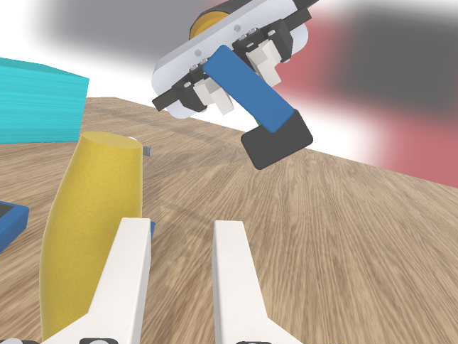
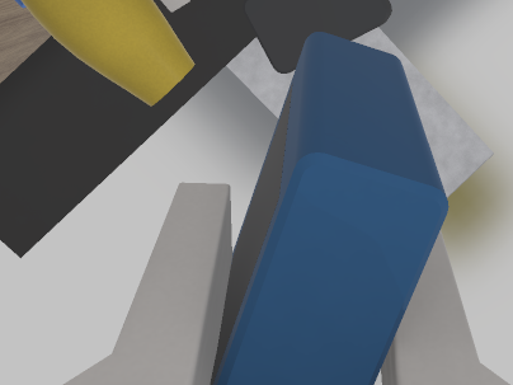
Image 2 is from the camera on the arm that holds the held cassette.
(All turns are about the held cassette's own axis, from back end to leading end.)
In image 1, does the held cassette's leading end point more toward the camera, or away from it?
Toward

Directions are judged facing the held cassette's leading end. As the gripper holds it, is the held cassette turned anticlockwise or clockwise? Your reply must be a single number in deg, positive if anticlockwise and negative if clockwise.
17

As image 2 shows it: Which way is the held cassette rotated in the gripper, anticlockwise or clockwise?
Clockwise
